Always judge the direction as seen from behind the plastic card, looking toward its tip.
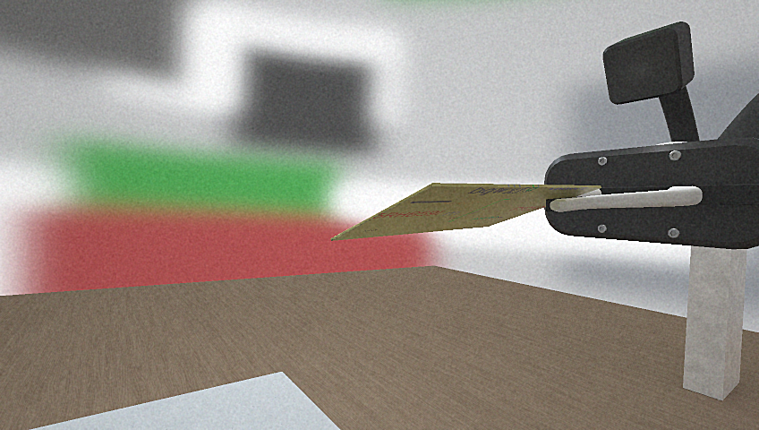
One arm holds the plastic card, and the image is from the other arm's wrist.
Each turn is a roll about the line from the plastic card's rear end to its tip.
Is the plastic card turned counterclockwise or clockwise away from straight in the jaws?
clockwise
